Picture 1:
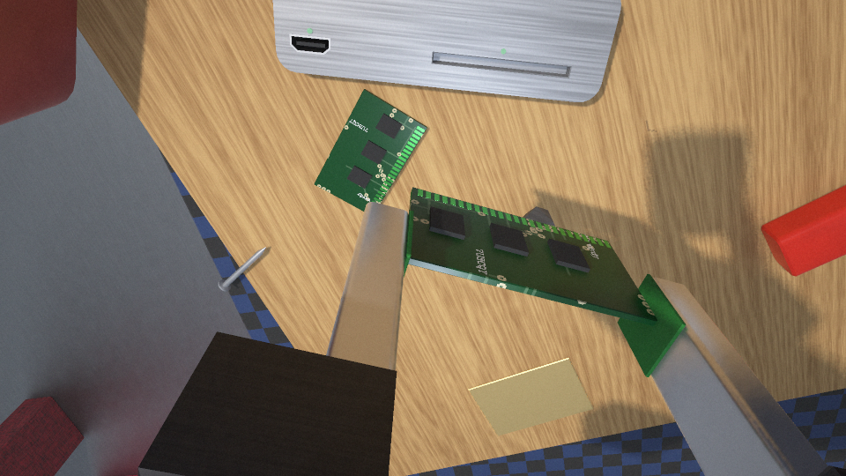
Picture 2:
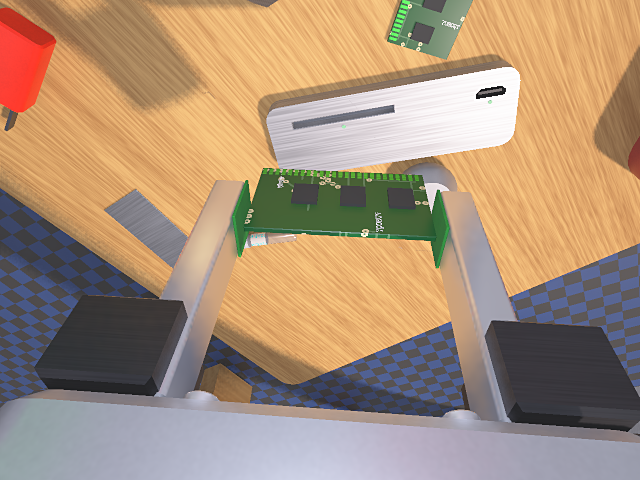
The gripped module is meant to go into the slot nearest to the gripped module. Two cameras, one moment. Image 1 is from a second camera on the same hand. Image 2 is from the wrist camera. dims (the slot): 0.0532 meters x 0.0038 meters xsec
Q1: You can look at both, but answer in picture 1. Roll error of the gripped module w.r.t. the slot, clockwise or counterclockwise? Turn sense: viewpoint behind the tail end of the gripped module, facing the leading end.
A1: clockwise
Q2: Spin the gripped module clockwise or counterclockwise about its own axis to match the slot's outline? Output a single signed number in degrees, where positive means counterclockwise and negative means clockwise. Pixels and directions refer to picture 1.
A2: 11
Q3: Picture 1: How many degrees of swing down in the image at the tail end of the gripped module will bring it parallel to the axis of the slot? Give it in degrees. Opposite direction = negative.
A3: 0
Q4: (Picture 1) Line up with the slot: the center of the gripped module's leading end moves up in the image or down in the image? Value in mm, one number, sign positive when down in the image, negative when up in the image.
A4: -19.9
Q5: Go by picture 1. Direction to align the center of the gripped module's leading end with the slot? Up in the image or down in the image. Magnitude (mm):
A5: up, 19.9 mm
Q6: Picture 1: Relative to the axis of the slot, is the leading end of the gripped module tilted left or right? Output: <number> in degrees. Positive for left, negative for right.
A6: 3
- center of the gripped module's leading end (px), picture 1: (511, 217)
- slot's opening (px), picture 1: (501, 65)
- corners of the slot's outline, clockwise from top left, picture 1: (433, 52), (570, 67), (568, 77), (432, 62)
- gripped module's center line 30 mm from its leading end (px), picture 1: (534, 289)
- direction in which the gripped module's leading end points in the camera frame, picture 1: [0.01, -0.49, 0.87]
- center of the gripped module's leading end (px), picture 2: (342, 173)
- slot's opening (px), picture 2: (342, 117)
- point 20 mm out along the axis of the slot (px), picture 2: (343, 134)
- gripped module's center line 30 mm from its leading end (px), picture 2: (339, 231)
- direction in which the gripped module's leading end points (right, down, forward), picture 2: [0.07, -0.64, 0.76]
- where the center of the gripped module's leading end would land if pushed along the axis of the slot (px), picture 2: (337, 78)
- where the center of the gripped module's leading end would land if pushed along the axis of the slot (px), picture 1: (491, 115)
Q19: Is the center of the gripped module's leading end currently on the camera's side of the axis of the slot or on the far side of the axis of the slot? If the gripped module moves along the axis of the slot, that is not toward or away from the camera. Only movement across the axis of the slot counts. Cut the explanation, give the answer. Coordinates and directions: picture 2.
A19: camera's side
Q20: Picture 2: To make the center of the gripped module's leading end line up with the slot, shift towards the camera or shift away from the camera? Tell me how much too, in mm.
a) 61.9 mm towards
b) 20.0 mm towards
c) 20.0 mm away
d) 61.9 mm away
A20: c
